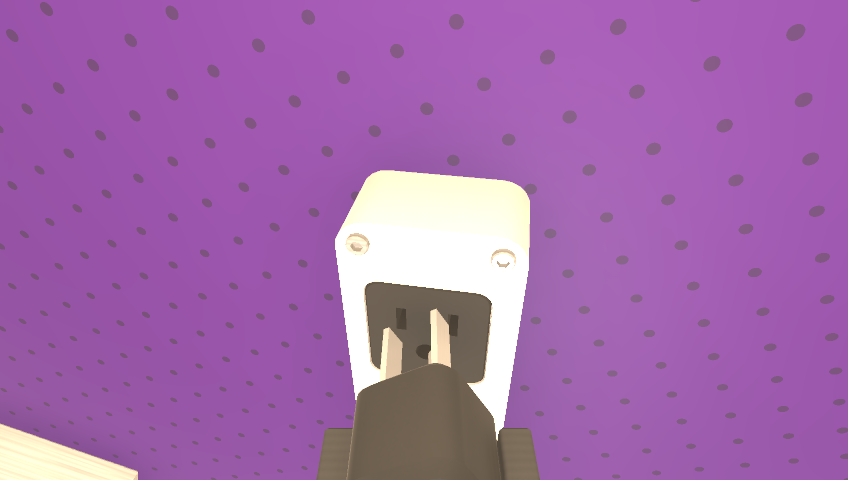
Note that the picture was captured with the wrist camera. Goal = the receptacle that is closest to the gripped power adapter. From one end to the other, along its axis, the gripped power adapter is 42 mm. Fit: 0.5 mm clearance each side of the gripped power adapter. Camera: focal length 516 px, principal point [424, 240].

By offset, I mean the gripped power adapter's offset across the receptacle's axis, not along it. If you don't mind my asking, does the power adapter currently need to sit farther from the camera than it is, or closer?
farther

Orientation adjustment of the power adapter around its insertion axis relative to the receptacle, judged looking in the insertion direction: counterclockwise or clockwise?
clockwise

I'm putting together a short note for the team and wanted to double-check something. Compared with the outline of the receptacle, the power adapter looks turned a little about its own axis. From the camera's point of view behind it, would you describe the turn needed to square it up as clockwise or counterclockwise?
Clockwise

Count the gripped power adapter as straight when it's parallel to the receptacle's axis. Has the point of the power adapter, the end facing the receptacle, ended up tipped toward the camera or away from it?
Away from it

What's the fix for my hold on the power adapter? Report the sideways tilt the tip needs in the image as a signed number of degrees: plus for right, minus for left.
10°

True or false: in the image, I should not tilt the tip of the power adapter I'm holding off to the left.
True
